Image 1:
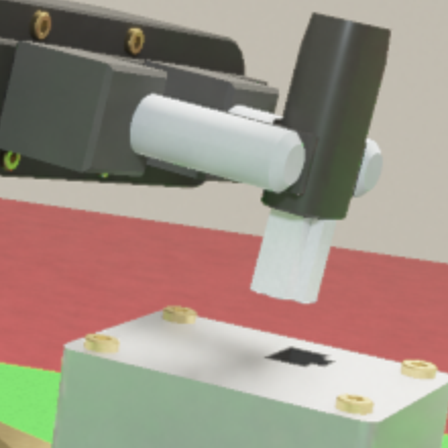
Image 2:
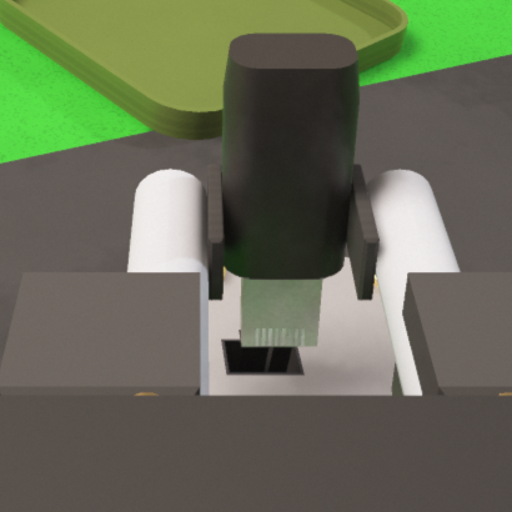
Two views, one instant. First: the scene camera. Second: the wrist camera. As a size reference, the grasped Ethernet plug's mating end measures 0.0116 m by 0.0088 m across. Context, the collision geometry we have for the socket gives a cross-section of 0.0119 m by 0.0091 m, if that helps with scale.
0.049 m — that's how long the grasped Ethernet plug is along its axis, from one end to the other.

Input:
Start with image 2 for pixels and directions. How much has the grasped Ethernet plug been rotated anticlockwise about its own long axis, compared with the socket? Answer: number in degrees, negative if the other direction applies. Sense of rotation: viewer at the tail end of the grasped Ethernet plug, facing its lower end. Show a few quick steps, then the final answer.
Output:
Across its lower end, its midline runs from (240, 333) to (315, 333)
Matched to the socket, that would run from (241, 335) to (314, 330)
So it's rolled about 6° clockwise
So: -6
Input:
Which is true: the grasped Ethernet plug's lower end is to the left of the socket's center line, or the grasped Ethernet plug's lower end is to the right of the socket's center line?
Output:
Right
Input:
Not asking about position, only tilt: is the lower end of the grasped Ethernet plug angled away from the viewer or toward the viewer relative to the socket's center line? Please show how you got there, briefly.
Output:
Lower end at (277, 333)
30 mm back along its center line: (286, 172)
If it were straight, that would be at (311, 180)
The difference has a component of 4.0 px away from the viewer
At about 4.15 px/mm, that's 4.0 / 4.15 = 1.0 mm
Its tail end leans asin(1.0 / 30) = 2° that way, so its lower end points toward the viewer
So: Toward
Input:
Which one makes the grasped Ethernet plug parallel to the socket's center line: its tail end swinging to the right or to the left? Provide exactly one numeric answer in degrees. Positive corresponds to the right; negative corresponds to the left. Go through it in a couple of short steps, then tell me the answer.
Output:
Lower end at (277, 333)
30 mm back along its center line: (286, 172)
If it were straight, that would be at (311, 180)
The difference has a component of 26.1 px to the left
At about 7.21 px/mm, that's 26.1 / 7.21 = 3.6 mm
Its tail end leans asin(3.6 / 30) = 7° that way, so its lower end points to the right
So: 7
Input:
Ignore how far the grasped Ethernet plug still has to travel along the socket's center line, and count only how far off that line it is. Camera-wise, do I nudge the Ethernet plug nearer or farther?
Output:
farther
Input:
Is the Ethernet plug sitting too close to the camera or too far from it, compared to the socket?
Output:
Too close
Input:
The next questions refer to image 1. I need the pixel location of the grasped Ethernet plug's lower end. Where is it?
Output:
(281, 294)
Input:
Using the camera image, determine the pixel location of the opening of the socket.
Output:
(297, 356)
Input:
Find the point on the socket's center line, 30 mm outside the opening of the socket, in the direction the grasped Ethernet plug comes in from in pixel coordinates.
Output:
(324, 189)
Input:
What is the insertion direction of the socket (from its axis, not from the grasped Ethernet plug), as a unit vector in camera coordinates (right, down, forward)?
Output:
[-0.11, 0.96, 0.25]
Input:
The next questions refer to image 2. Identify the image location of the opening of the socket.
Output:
(262, 356)
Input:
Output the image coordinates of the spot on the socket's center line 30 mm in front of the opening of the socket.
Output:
(291, 216)
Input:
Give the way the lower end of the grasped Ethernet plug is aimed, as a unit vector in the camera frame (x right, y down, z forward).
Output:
[0.00, 0.85, 0.53]
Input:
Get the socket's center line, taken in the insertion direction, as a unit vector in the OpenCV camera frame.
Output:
[-0.11, 0.81, 0.58]
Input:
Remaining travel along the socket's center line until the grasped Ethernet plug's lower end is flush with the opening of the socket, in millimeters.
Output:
10.3 mm
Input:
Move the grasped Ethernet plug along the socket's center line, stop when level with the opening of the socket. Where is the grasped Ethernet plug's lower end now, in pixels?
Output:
(268, 378)
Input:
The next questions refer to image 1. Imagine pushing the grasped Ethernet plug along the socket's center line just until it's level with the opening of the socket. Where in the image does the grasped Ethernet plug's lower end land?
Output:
(272, 351)
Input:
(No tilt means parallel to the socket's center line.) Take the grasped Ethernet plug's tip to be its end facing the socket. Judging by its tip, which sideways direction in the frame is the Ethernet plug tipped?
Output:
Left
